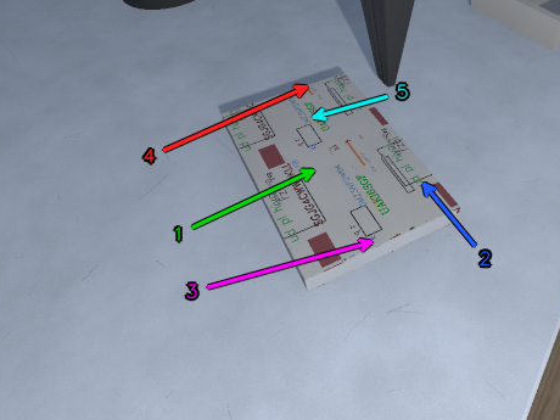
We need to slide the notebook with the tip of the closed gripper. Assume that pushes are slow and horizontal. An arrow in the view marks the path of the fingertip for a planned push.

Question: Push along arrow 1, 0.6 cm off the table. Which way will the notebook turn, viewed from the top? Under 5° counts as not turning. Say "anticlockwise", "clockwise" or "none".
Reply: none
